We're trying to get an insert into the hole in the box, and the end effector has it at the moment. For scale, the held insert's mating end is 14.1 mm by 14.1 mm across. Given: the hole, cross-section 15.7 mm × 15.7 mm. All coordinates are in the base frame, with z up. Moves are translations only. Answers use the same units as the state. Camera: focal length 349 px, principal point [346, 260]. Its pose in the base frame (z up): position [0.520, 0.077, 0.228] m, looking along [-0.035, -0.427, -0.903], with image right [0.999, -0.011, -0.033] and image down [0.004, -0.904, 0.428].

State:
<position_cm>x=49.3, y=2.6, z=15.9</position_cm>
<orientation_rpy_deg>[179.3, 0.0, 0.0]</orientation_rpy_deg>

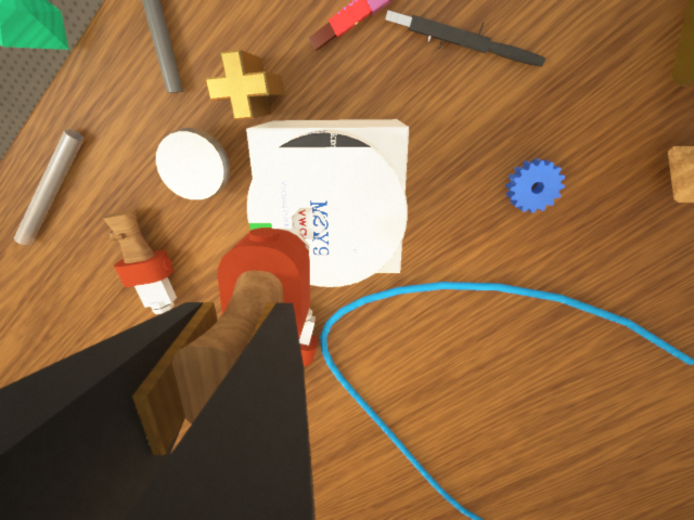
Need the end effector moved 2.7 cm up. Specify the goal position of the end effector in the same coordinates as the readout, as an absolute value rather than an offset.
x=49.3, y=2.6, z=18.6
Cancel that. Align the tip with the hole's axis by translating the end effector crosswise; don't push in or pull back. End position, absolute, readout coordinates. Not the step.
x=49.5, y=2.6, z=15.9
